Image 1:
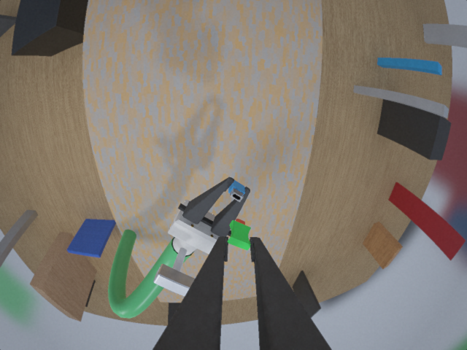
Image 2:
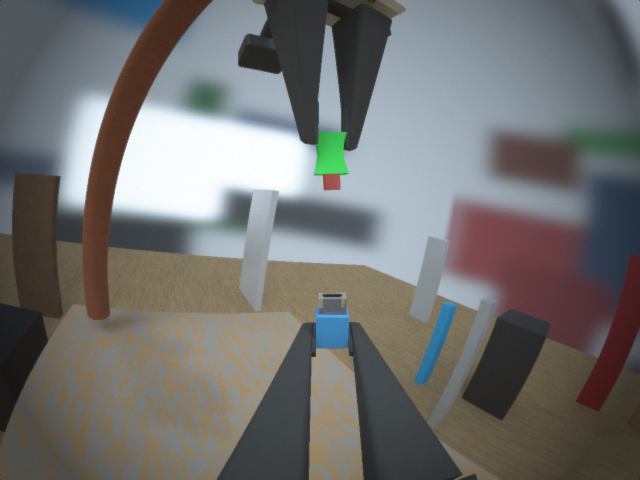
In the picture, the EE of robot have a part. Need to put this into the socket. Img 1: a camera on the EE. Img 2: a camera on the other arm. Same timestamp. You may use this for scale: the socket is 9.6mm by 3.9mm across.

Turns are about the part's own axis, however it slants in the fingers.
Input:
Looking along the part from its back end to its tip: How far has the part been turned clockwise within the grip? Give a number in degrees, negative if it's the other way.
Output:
24
